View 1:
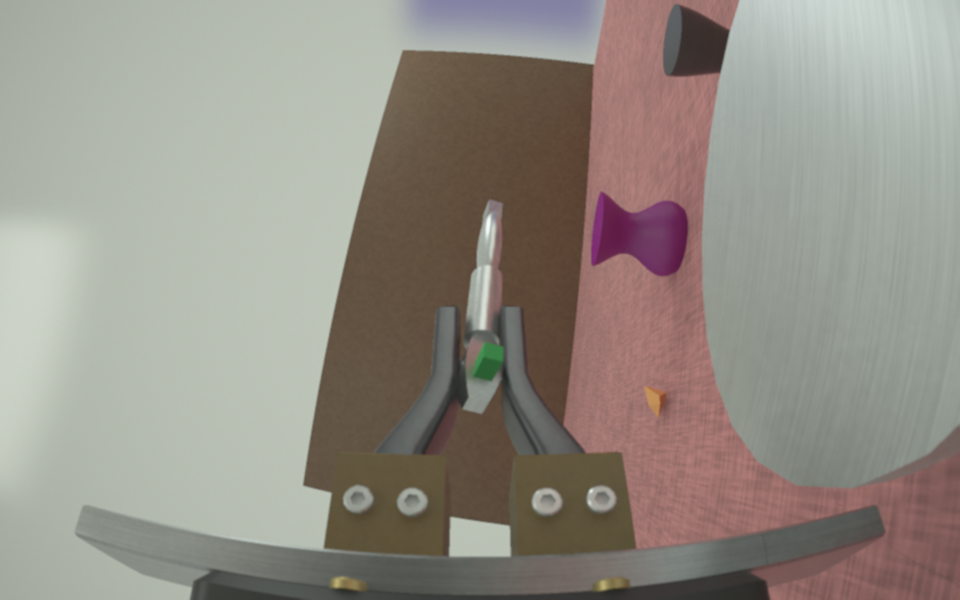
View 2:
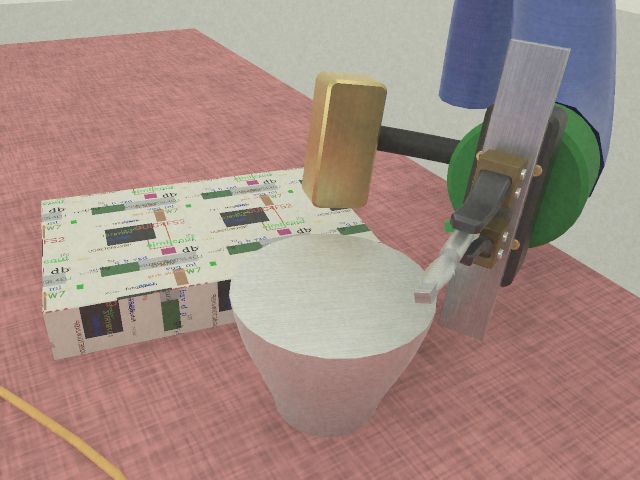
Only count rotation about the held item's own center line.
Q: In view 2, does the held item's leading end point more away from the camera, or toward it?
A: Toward

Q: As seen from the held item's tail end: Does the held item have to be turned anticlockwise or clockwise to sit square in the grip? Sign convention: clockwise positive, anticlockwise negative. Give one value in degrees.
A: -18

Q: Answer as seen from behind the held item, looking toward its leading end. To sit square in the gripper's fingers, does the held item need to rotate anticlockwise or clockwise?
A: Anticlockwise

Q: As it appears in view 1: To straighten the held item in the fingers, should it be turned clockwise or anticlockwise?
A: Anticlockwise
